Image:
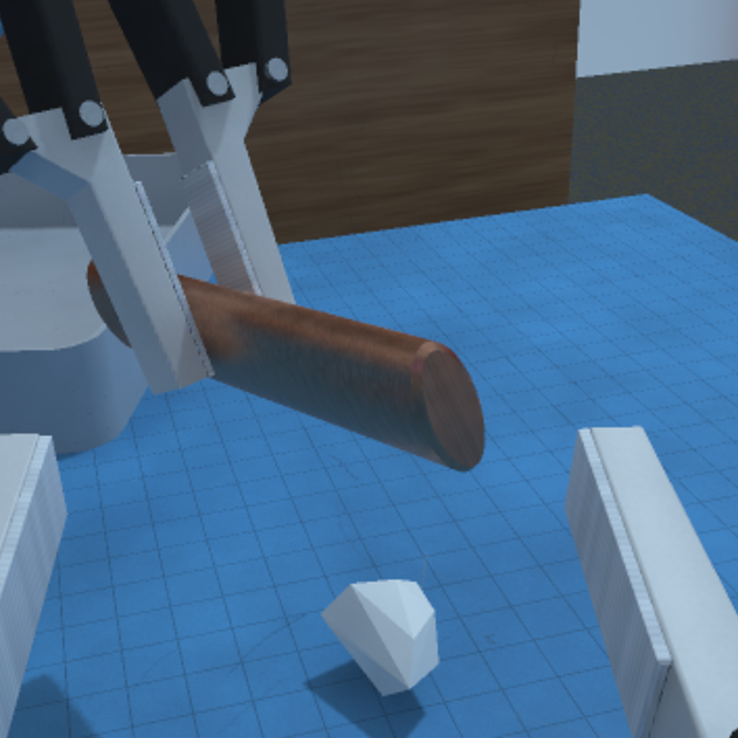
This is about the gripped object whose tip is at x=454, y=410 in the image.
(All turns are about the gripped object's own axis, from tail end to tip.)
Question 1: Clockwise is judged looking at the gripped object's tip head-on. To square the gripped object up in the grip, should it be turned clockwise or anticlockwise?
Clockwise

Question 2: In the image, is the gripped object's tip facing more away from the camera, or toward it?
Toward

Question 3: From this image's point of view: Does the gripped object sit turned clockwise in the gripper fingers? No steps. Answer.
No

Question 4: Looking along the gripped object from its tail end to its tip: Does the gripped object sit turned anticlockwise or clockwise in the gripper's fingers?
Clockwise
